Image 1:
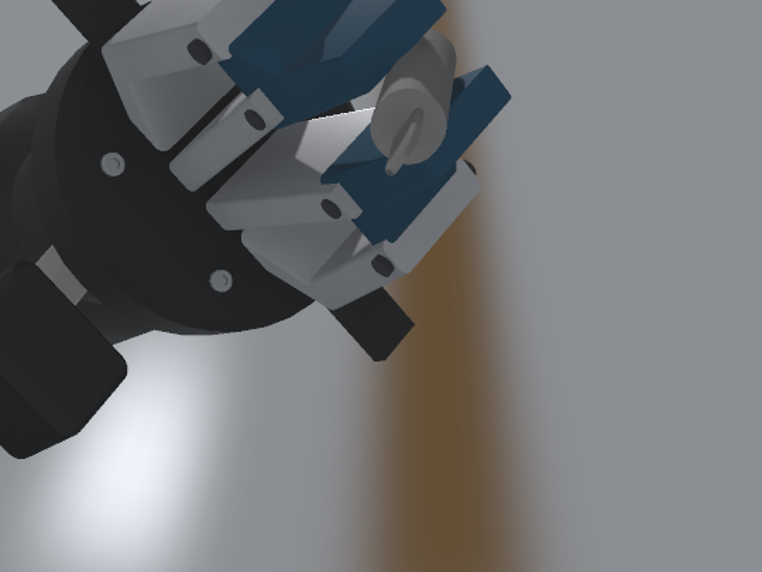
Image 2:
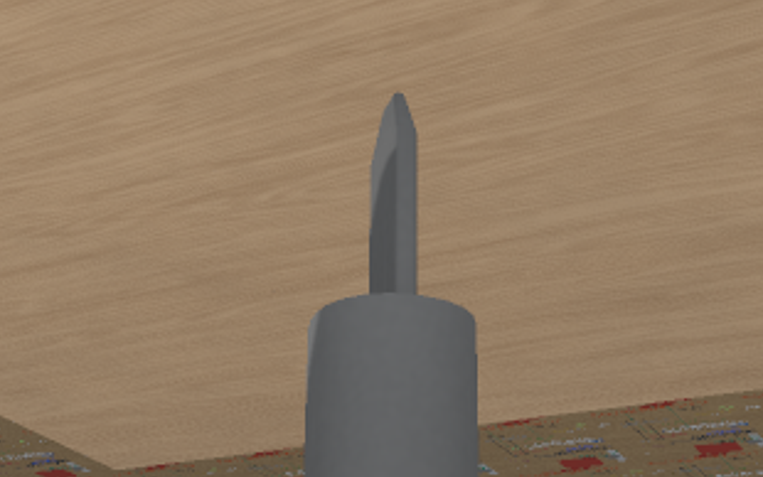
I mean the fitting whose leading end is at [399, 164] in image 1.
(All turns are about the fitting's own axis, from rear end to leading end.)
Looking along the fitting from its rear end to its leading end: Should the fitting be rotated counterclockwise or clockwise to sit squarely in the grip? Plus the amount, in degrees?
Counterclockwise, 17.3 degrees
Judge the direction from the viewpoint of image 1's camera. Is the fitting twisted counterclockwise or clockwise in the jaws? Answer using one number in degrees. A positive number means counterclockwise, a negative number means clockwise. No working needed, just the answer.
17.3
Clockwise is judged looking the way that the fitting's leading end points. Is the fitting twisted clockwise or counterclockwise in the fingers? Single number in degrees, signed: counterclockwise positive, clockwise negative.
-17.3
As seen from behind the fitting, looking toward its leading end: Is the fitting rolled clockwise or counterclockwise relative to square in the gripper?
Clockwise
